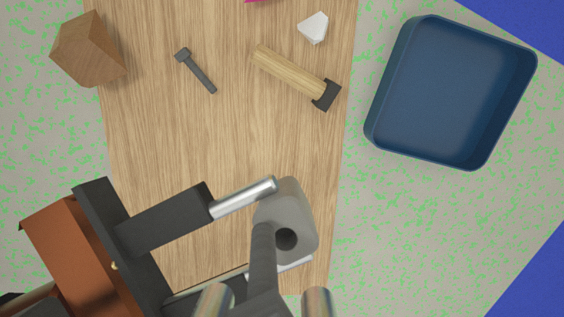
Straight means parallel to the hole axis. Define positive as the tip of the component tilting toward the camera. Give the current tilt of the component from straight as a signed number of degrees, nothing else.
9

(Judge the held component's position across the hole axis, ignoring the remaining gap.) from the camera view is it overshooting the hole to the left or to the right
to the left

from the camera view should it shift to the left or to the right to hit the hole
to the right

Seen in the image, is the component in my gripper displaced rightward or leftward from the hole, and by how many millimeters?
Leftward, 10 mm

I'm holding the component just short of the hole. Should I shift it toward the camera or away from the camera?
I should shift it away from the camera.

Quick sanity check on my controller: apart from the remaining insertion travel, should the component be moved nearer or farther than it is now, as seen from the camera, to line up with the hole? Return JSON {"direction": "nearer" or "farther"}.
{"direction": "farther"}

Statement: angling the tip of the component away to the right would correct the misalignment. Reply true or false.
true
